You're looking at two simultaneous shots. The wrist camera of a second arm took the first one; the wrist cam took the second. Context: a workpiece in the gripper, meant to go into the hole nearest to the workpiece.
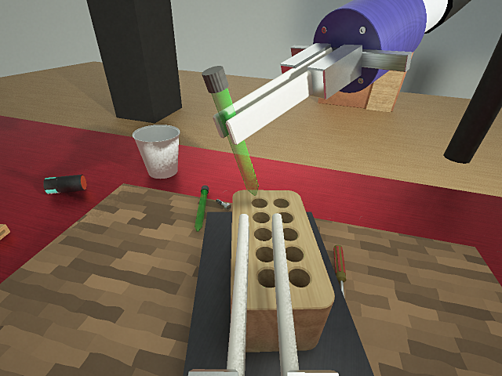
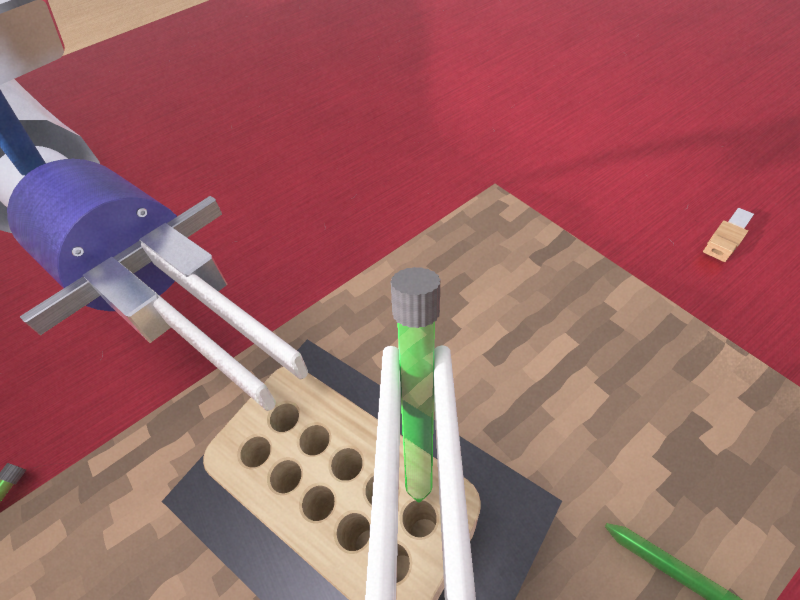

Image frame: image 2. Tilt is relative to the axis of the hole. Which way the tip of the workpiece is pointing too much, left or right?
It points too much to the left.

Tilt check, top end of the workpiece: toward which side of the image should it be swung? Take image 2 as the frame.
Left

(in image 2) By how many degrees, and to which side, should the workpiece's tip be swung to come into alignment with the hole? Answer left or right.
3.1 degrees, right

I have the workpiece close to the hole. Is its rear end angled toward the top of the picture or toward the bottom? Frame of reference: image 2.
Top

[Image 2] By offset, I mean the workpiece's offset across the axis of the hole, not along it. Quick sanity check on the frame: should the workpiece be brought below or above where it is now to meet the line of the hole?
Below
